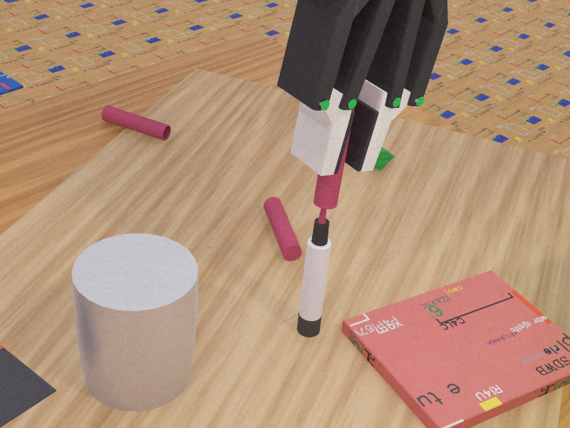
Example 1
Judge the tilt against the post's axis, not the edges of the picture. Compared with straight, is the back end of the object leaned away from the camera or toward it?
Away from the camera
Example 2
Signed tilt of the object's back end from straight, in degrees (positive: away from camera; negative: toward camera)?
+8.4°
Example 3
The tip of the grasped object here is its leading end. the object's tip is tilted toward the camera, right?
yes
